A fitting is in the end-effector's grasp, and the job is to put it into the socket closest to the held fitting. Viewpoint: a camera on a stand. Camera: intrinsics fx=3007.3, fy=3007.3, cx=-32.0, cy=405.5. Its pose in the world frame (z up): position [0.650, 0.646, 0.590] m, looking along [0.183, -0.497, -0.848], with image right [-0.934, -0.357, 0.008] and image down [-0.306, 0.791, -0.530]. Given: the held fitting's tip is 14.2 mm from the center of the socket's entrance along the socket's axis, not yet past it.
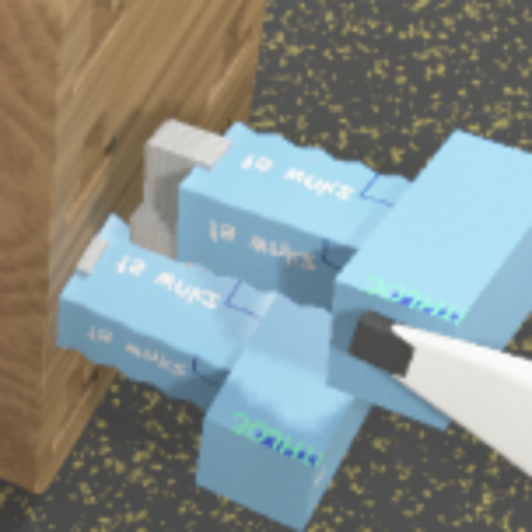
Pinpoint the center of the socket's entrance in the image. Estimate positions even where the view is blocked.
[93, 155]

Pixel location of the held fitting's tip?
[154, 173]

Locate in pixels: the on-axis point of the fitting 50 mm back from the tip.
[364, 246]

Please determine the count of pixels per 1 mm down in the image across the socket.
4.6

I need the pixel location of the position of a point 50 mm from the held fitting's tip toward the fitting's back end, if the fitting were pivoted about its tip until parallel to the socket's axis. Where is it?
[366, 264]

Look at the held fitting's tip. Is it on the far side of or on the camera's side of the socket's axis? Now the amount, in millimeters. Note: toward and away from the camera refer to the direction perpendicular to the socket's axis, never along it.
Can't tell exactly from this view: probably between 4 mm to the camera's side and 10 mm to the far side. A closer look or another angle would help.

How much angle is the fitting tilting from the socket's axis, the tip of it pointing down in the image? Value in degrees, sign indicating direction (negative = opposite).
4

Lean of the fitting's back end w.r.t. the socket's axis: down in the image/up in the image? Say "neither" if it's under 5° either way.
neither

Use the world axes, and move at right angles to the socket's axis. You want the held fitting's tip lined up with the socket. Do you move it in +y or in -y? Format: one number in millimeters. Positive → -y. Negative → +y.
-1

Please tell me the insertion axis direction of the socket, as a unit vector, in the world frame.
[0.99, -0.13, 0.00]

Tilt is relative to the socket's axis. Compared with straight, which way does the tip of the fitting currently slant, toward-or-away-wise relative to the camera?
Away from the camera

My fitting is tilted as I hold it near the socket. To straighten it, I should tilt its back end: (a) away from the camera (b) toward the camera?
a

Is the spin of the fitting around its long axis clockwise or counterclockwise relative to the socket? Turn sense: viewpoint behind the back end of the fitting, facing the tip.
Clockwise

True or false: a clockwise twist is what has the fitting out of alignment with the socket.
True

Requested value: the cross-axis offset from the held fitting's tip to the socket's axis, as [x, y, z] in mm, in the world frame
[0.2, 1.3, -1.3]
